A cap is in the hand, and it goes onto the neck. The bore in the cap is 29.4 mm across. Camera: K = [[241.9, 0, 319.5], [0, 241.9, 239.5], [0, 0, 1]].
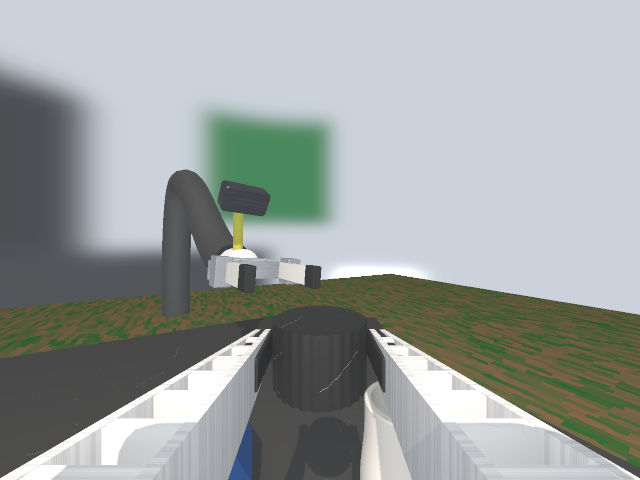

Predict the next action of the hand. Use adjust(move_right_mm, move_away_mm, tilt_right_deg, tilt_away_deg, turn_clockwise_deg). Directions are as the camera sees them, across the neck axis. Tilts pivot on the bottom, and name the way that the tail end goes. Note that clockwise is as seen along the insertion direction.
adjust(30.7, 7.1, 0, 0, 0)
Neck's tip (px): [402, 399]
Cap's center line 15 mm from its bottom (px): [319, 339]
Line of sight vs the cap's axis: 60°
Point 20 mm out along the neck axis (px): [402, 347]
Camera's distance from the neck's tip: 11.5 cm
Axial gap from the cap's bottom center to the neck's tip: 9 mm
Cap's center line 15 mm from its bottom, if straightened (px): [319, 339]
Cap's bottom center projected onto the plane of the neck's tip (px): [319, 402]
